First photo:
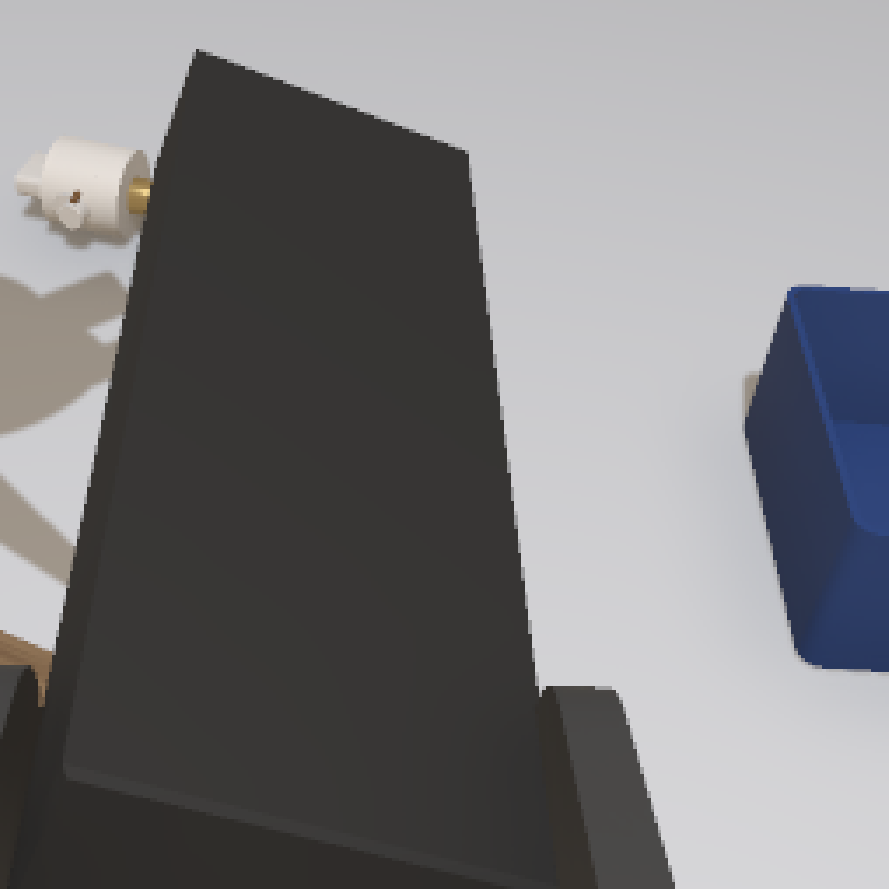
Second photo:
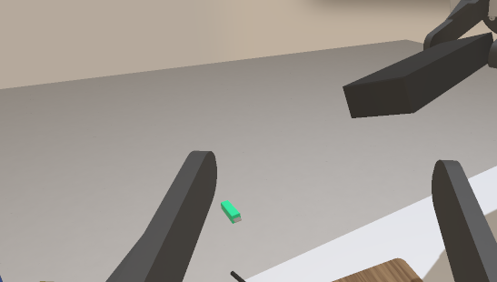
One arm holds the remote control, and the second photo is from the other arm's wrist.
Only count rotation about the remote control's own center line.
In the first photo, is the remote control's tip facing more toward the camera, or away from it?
away
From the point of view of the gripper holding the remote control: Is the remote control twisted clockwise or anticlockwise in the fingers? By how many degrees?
clockwise, 19°
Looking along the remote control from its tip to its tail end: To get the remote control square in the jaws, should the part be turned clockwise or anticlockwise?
clockwise
